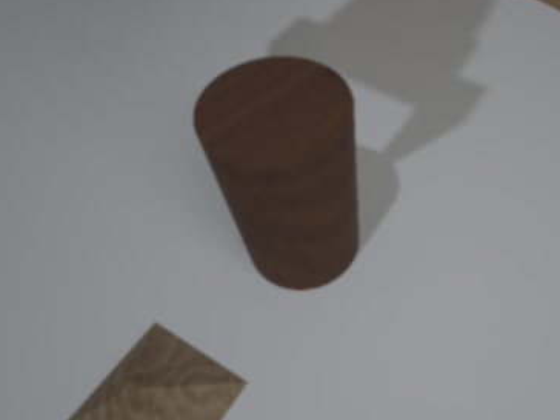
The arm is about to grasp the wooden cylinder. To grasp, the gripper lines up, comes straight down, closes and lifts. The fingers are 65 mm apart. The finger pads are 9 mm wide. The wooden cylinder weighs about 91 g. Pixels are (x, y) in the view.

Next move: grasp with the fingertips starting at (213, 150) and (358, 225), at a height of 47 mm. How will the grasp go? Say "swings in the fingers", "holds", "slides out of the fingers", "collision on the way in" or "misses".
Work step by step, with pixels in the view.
Way in: clear.
The fingers overlap it by 33 mm from their tips.
Width at the pads: 48 mm
Once gripped, the pads press on it about 5° from head-on.
Weight: about 91 g
Center of mass: (292, 185), 6 mm horizontally from the middle of where it's gripped
The pads can hold that.
Answer: holds
